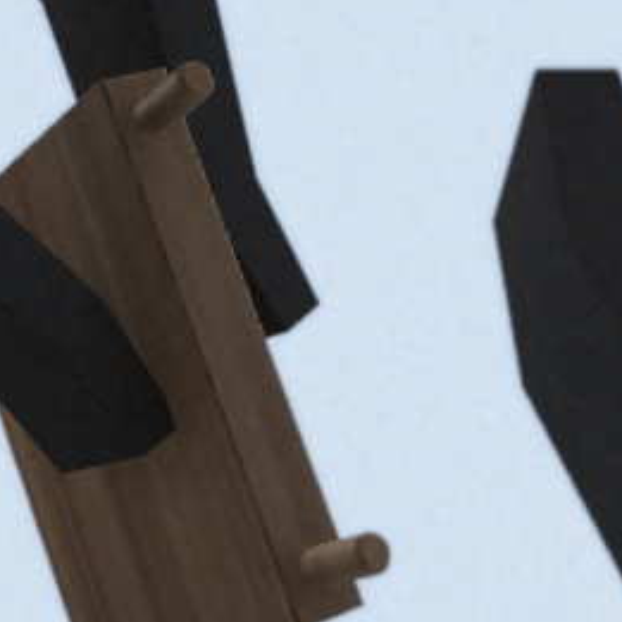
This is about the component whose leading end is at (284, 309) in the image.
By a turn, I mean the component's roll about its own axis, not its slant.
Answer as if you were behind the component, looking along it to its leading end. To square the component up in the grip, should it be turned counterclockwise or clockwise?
Clockwise

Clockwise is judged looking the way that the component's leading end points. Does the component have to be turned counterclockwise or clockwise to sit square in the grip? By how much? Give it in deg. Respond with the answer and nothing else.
19° clockwise
